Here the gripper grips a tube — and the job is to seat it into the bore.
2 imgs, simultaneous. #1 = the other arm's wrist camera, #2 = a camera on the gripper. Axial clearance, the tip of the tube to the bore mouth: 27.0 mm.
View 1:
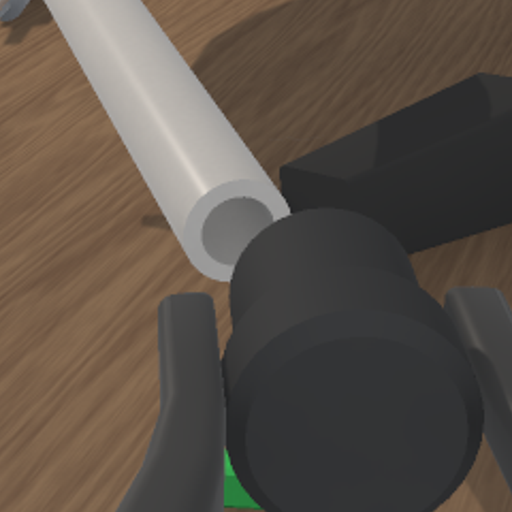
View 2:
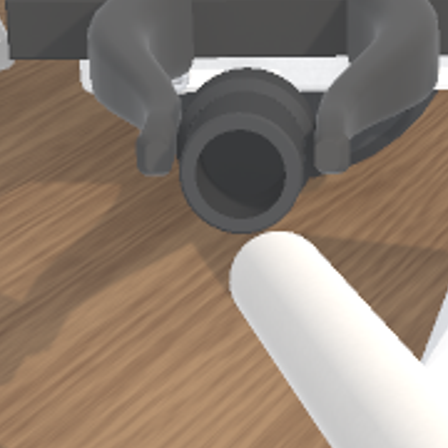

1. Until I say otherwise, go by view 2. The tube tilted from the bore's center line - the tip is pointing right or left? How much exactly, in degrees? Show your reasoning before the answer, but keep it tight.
Tip at (277,279)
50 mm back along its center line: (374,402)
If it were straight, that would be at (260,431)
The difference has a component of 114.4 px right
At about 10.93 px/mm, that's 114.4 / 10.93 = 10.5 mm
Its back end leans asin(10.5 / 50) = 12° that way, so its tip points left
Answer: 12° left
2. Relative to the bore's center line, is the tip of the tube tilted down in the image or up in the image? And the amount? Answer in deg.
3° down
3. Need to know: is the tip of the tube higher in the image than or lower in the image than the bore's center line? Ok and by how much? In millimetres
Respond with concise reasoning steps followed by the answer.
Tip at (277,279), bore at (240,174)
Gap along the axis ≈ 27.0 mm
Pushed straight in, it lands at (284,219)
Its miss has a component of 45.3 px down in the image
Scale that way ≈ 7.81 px/mm
Offset = 45.3 / 7.81 = 5.8 mm
Answer: 5.8 mm lower
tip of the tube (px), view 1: (238,231)
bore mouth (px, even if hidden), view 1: (321,292)
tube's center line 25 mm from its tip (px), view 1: (178,137)
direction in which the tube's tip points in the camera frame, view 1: [0.23, 0.40, -0.89]
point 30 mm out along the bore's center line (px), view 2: (227,236)
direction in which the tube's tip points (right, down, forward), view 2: [-0.22, -0.32, 0.92]
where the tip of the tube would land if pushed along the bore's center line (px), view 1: (256,356)
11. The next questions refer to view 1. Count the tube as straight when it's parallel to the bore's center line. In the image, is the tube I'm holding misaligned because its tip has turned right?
Yes
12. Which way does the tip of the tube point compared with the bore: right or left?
Right
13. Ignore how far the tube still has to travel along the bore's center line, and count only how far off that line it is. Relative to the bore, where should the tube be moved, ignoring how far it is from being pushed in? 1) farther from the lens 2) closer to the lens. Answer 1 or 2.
2
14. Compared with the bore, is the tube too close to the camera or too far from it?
Too far
